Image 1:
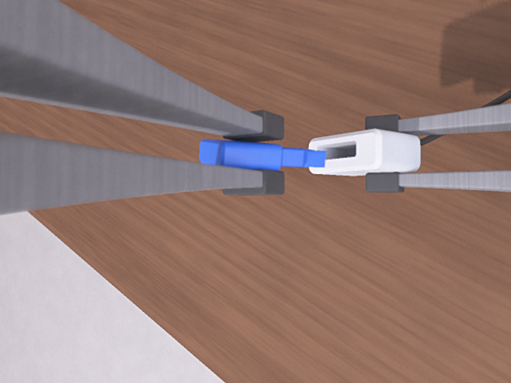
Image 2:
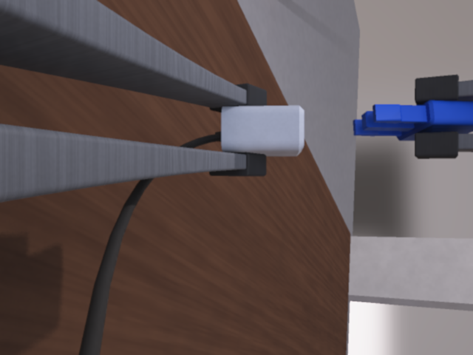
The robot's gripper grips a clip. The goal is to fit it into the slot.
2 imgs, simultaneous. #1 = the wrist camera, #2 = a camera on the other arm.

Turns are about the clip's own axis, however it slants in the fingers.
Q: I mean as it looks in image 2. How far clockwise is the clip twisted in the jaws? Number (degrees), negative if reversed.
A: -9.8
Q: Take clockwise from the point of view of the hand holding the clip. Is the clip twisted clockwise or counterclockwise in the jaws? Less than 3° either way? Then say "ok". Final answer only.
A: clockwise
